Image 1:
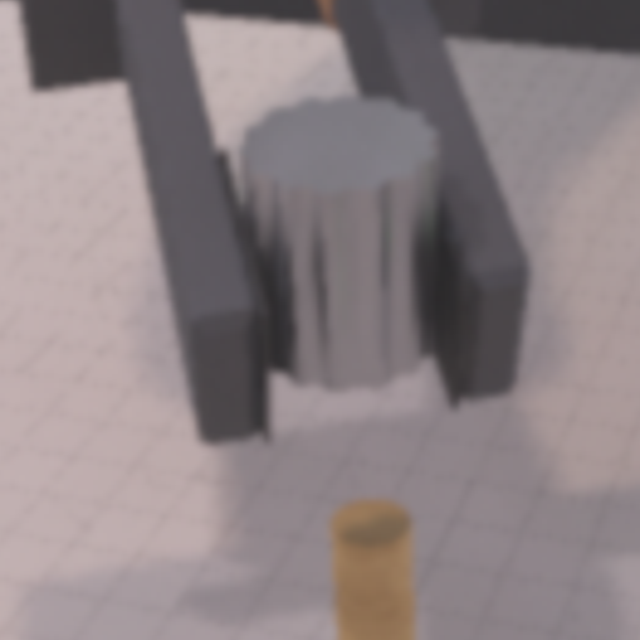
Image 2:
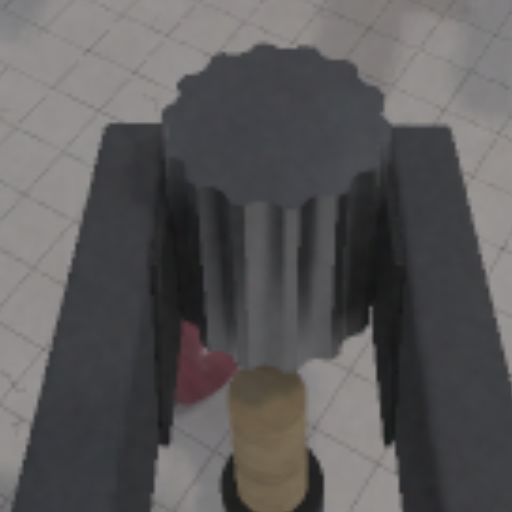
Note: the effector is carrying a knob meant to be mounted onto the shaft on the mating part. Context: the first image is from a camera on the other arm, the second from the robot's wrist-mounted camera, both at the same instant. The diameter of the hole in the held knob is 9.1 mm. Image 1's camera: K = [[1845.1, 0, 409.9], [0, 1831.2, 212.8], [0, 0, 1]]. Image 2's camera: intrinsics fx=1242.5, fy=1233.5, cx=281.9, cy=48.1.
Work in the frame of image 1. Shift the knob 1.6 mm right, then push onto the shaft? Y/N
No. Swing the knob's tail end 5.7° to the far side, pivoting on its bottom. Then make that move, and guide it straight on.
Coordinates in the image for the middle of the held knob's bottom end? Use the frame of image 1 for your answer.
(347, 336)
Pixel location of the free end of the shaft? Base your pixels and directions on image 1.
(371, 522)
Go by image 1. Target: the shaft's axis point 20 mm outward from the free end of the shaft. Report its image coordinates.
(364, 364)
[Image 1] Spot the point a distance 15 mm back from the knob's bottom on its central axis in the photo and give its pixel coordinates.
(341, 212)
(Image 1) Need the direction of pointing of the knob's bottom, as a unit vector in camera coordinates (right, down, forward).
[0.02, 0.85, 0.53]
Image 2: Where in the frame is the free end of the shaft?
(267, 396)
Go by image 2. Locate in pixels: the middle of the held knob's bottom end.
(277, 286)
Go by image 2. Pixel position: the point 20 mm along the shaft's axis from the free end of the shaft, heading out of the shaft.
(261, 305)
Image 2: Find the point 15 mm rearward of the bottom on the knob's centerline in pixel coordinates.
(276, 183)
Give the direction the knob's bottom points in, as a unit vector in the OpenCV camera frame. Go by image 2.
[0.00, 0.73, 0.68]
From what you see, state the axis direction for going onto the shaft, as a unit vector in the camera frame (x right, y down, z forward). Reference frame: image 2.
[0.02, 0.66, 0.75]
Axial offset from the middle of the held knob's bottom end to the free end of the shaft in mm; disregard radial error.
23.7 mm
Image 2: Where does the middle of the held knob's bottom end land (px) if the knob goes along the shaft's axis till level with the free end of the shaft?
(281, 396)
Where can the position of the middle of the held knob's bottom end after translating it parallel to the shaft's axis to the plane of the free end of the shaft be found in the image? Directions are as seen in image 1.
(356, 524)
